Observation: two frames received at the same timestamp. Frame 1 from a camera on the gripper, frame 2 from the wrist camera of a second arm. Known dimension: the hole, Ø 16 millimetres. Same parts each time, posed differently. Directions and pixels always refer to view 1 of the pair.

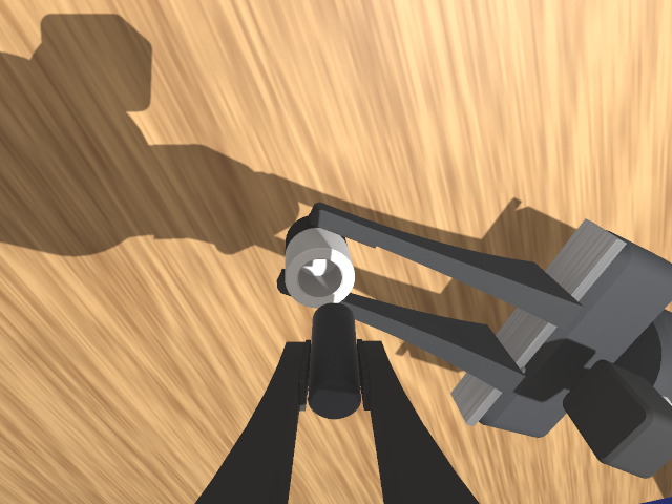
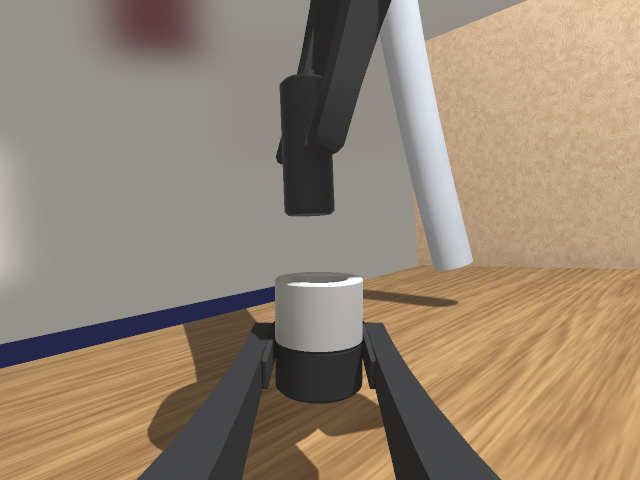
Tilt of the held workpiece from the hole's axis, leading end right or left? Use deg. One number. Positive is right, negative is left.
5
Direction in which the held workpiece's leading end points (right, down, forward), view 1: [-0.01, -0.46, 0.89]

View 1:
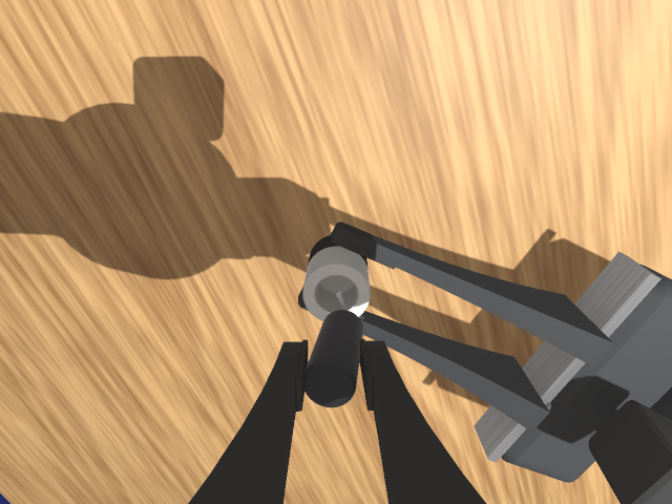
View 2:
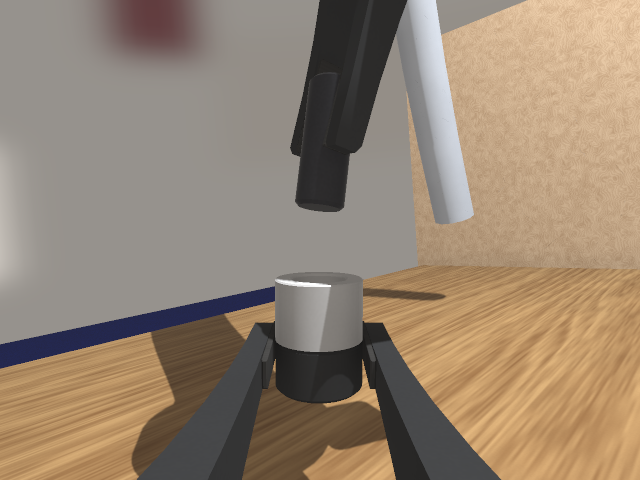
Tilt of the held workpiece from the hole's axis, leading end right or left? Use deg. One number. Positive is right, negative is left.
5
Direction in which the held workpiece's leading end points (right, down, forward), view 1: [0.12, -0.23, 0.97]

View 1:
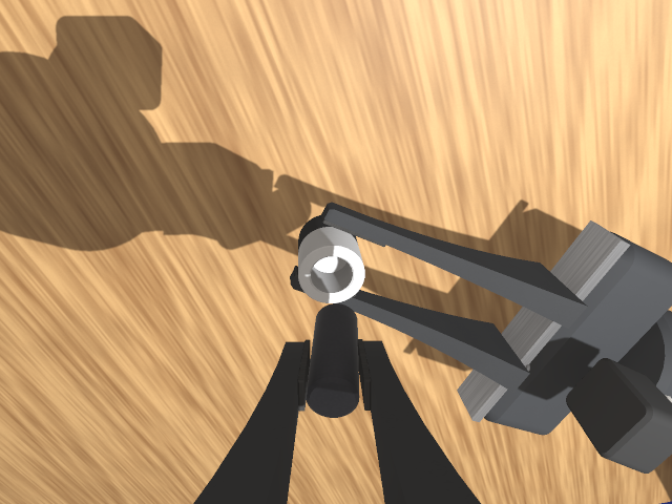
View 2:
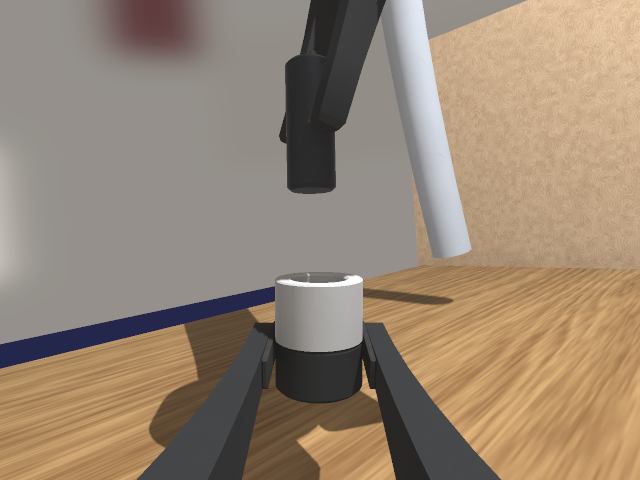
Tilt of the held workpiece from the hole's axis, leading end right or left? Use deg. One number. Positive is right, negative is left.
6
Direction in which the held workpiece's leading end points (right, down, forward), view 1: [0.03, -0.43, 0.90]
